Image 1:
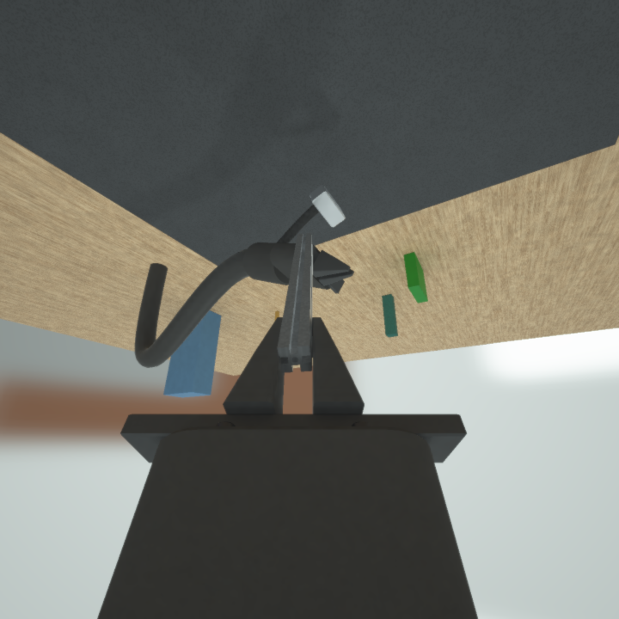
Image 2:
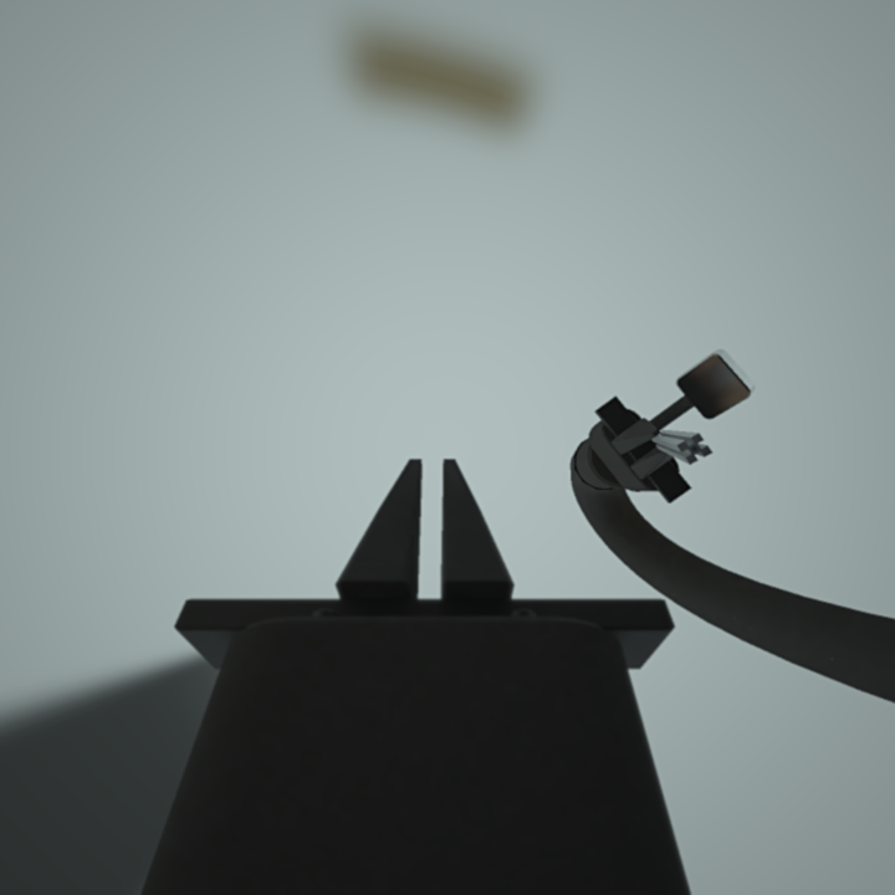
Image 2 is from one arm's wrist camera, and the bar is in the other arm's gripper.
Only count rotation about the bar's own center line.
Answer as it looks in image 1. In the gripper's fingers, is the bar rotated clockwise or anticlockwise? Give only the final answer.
anticlockwise

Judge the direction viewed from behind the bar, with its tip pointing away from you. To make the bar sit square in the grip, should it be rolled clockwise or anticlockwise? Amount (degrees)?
clockwise, 5 degrees
